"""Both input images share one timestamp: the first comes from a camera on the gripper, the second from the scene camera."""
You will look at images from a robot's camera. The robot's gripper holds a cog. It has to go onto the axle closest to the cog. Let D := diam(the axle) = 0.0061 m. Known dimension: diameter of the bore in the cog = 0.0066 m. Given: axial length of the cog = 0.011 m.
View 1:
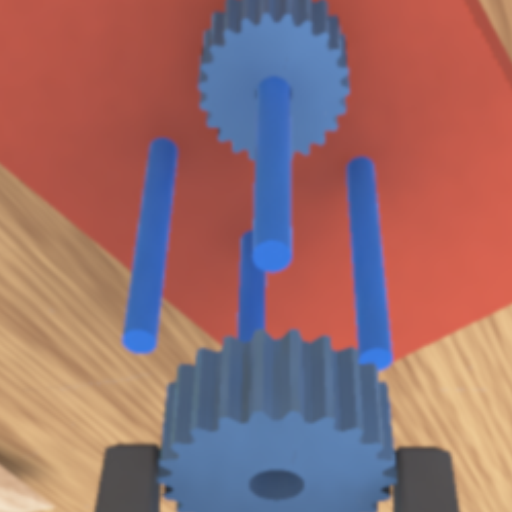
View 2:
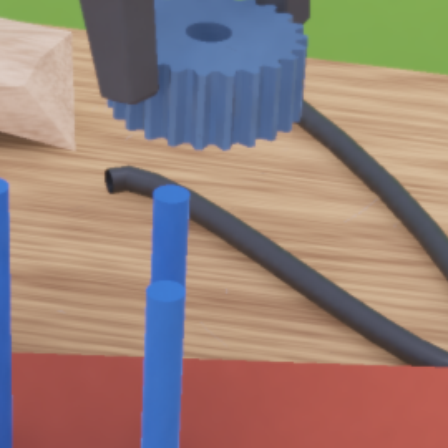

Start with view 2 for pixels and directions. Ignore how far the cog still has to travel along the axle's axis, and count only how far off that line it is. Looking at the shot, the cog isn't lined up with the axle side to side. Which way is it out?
Right

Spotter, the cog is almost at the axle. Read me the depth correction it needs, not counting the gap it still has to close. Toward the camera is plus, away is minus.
-4.8 mm

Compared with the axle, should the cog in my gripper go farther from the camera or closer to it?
It should go farther from the camera.

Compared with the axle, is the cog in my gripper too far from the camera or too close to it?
It's too close to the camera.
